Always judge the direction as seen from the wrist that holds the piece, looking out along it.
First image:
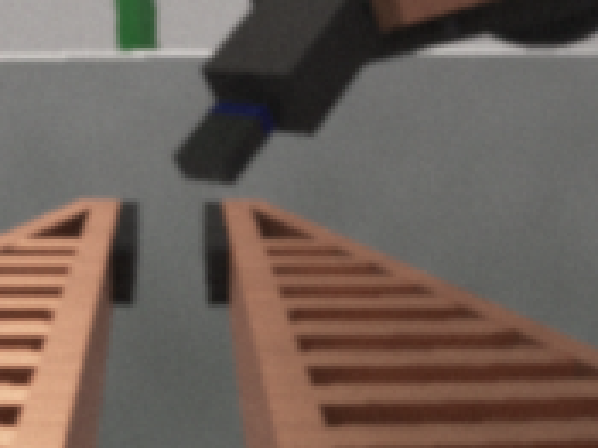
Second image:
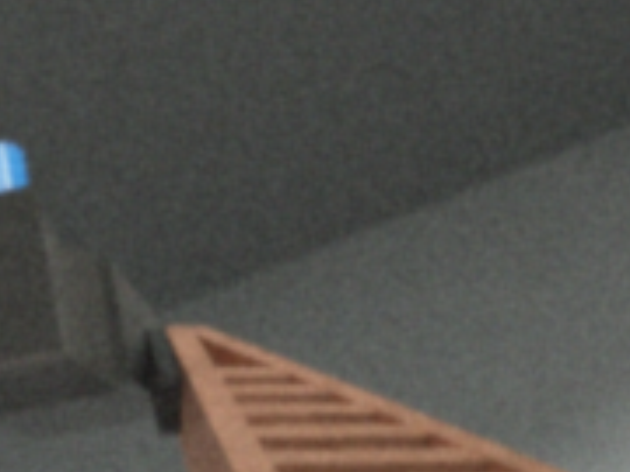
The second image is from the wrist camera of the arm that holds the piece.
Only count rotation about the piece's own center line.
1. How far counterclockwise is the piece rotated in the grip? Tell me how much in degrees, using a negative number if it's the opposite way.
9
